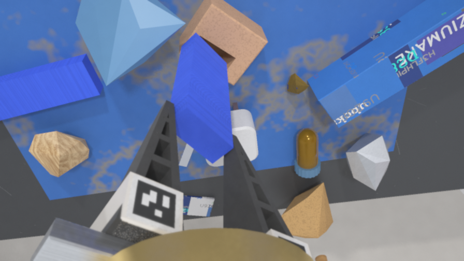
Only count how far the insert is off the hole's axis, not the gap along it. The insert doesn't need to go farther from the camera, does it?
Yes, it does.

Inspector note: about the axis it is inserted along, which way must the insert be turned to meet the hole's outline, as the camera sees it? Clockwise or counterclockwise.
counterclockwise

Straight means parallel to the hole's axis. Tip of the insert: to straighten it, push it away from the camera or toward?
Toward

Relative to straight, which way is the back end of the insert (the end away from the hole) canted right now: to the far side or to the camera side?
Camera side

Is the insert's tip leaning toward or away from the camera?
It's leaning away from the camera.

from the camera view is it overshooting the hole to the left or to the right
to the left

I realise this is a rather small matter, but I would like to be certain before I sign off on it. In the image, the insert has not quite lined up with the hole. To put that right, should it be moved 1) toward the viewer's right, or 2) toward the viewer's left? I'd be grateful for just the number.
1

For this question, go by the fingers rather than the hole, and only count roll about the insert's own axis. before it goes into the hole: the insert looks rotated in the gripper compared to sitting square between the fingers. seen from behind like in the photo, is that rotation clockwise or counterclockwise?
clockwise

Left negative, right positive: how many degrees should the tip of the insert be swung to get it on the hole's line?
-3°

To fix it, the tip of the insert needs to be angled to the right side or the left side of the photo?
It needs to be angled to the left side.

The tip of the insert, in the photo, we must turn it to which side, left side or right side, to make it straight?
left
